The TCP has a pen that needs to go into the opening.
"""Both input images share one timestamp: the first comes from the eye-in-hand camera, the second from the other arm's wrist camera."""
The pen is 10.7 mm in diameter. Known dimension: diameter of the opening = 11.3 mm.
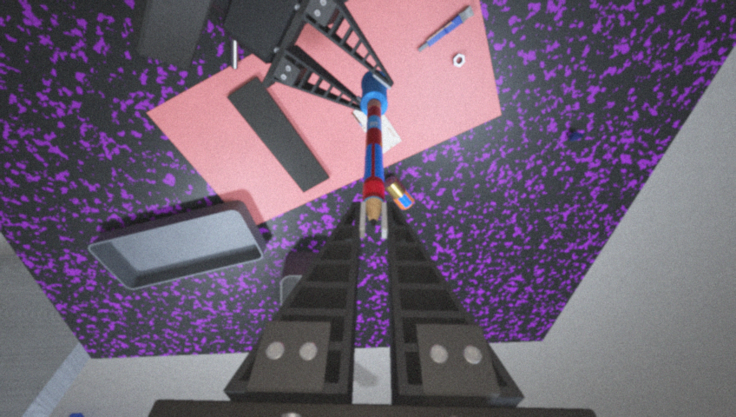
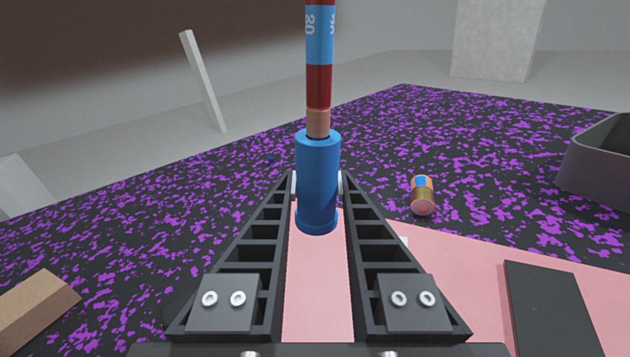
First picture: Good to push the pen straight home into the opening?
Yes. It's lined up and straight, so guide it straight in.

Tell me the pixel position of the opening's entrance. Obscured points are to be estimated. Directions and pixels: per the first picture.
[374, 105]

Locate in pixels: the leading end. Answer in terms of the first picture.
[374, 105]

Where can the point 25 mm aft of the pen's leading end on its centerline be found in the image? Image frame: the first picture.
[374, 119]

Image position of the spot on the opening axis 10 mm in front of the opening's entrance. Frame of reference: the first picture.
[374, 110]

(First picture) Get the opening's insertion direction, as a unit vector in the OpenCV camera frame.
[0.02, -0.65, 0.76]

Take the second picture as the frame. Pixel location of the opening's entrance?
[317, 135]

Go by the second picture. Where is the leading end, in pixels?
[317, 135]

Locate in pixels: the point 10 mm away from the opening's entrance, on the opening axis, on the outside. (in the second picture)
[318, 114]

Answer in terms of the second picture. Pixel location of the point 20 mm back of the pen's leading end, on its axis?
[318, 90]

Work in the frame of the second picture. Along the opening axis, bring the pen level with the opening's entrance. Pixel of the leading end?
[317, 135]

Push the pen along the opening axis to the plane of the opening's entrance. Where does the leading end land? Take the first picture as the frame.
[374, 105]
